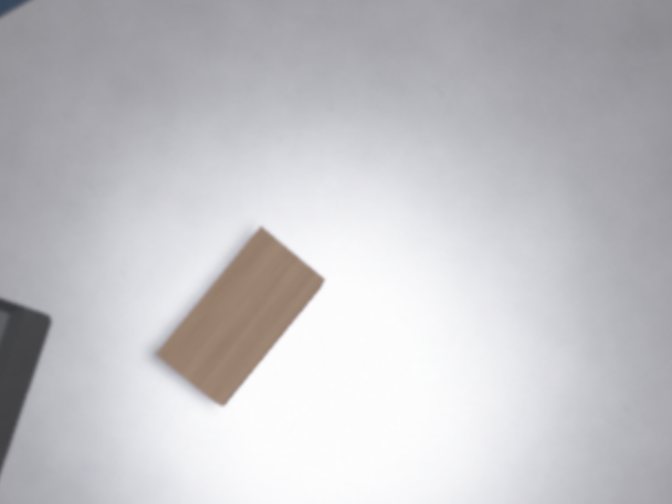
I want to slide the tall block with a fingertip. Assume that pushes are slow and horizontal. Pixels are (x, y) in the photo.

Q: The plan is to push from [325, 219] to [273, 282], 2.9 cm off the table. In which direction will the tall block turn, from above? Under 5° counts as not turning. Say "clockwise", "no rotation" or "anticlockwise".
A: no rotation
